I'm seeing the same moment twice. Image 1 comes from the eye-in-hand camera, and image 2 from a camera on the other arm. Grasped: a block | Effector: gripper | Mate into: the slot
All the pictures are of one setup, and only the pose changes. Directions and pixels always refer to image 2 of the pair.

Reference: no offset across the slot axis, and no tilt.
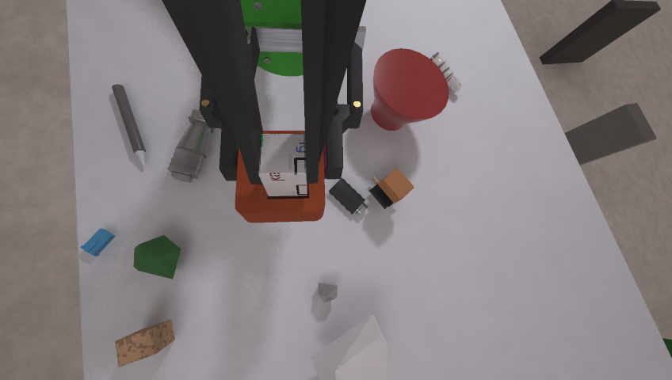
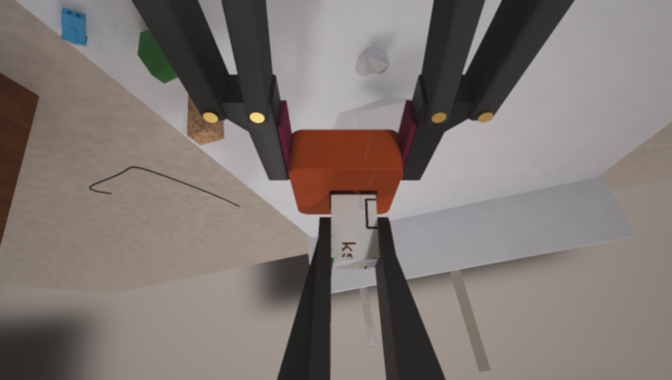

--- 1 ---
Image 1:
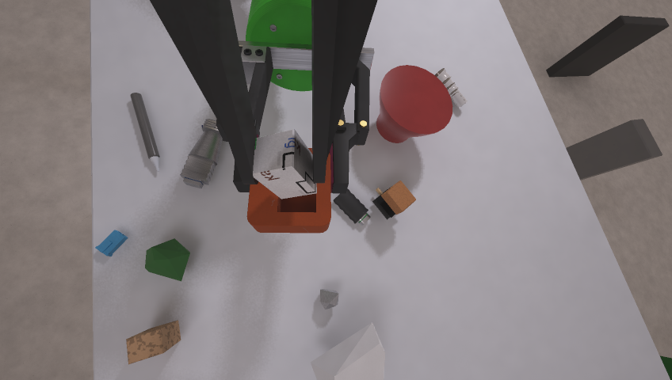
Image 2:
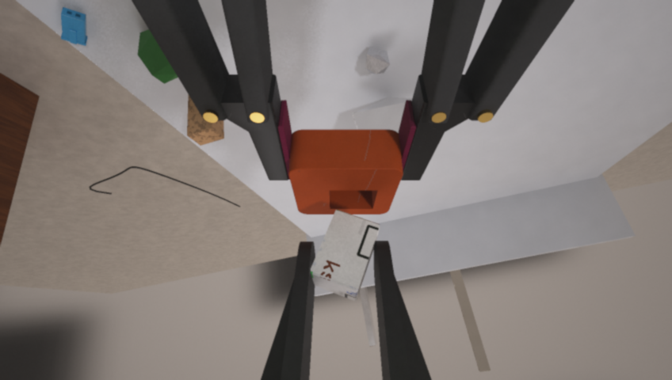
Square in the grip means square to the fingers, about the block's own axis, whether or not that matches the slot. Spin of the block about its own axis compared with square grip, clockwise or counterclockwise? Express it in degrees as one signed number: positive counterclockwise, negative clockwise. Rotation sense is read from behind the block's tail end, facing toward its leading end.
-0.8

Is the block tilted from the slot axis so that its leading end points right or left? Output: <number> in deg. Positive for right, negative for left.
+20.9

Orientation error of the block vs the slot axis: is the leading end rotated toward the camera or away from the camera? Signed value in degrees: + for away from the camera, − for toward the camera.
+5.0

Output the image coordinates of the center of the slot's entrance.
(352, 200)

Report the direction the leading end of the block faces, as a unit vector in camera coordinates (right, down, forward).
[0.36, -0.80, 0.47]

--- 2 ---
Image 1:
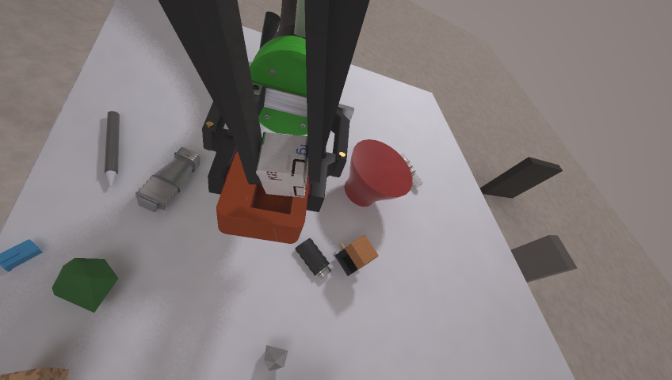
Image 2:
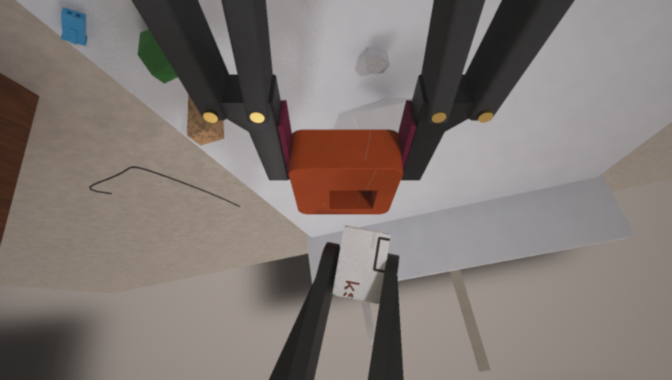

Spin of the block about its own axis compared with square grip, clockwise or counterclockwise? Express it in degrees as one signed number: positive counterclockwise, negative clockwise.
-7.1

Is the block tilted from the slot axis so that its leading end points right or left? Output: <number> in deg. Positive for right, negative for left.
+11.6

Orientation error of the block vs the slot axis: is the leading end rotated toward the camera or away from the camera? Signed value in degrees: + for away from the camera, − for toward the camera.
-18.6

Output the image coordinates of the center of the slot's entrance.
(352, 200)

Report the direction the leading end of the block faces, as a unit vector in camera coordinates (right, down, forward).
[0.18, -0.98, 0.13]

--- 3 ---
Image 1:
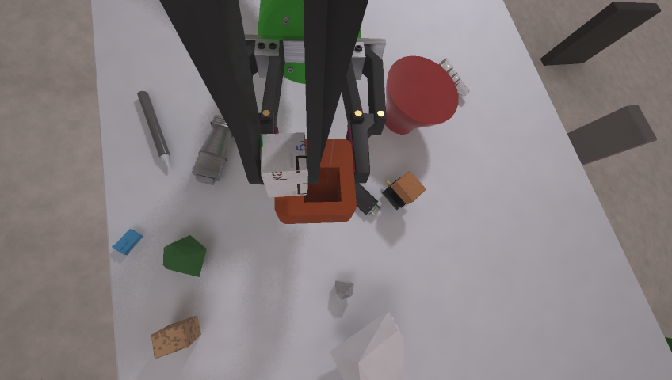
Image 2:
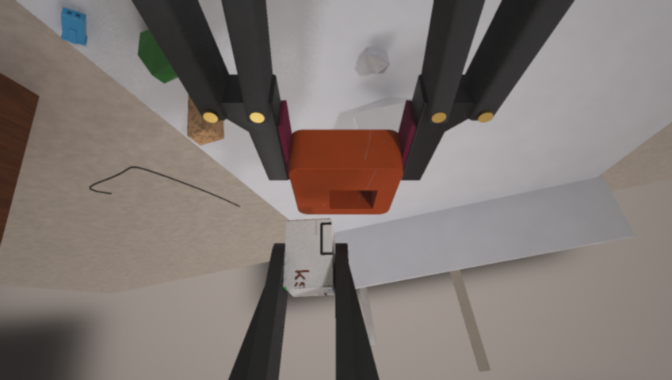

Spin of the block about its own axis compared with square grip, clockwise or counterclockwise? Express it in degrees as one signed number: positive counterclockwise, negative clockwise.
+3.7

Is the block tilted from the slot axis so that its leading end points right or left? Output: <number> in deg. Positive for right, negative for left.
-1.6

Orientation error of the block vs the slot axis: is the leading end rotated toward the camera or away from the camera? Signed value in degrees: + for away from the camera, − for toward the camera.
+1.5

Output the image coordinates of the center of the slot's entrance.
(352, 200)

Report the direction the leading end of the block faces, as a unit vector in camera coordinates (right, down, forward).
[-0.03, -0.88, 0.47]

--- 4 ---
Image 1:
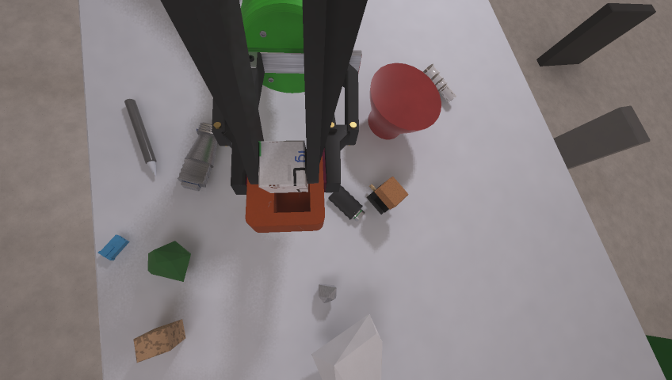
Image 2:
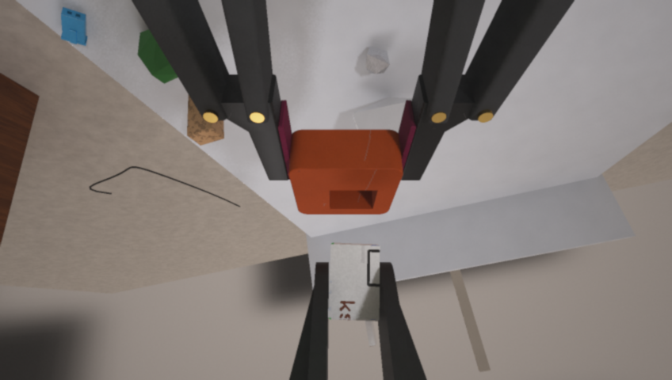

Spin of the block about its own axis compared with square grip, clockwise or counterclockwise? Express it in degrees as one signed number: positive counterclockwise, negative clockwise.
+0.3

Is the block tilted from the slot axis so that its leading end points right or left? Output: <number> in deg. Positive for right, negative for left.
+3.0

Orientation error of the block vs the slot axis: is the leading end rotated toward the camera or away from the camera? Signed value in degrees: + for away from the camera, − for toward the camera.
-13.7

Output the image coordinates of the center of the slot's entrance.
(352, 200)

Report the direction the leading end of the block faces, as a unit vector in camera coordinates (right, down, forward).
[0.04, -0.97, 0.23]

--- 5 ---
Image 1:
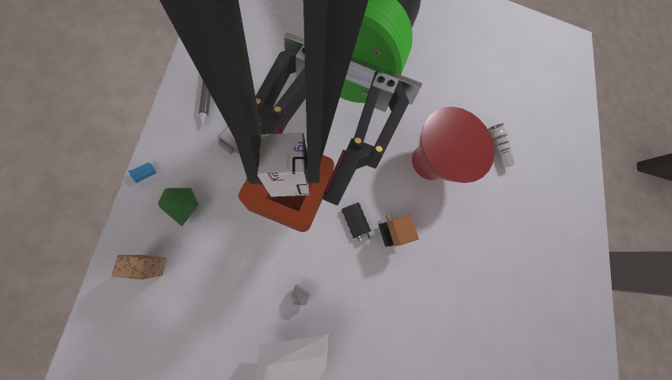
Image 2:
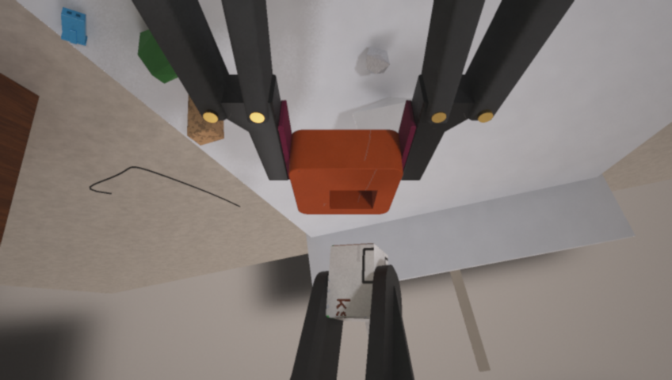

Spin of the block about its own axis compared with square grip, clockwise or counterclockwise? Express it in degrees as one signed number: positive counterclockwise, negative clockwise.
0.0

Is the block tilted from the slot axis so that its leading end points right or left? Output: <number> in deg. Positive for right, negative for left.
+3.7

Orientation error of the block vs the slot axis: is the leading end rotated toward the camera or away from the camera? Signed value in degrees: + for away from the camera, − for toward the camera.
-1.0

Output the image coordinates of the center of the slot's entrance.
(352, 200)

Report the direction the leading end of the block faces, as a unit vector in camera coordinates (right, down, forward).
[0.06, -0.90, 0.43]
